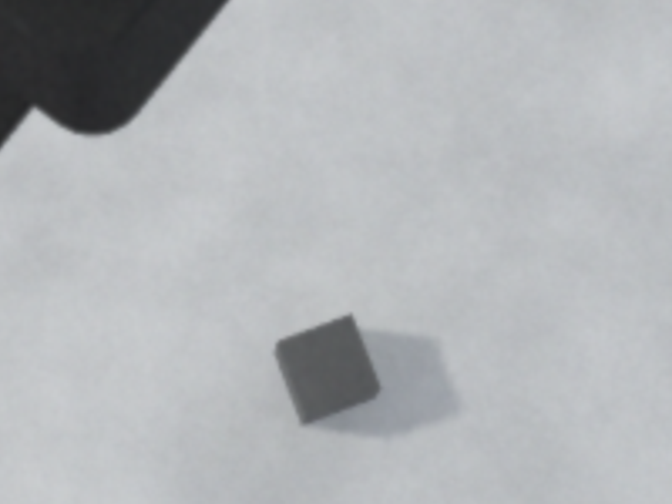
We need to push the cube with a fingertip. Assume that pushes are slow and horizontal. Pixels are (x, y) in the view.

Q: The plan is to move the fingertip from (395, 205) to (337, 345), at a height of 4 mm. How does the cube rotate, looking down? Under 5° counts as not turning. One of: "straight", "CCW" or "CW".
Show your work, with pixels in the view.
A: In the view, it goes mostly down.
The center of mass is at (326, 370).
The push's line passes through the center of mass.
Pushing down, through the center of mass, slides it with almost no turn.
Answer: straight
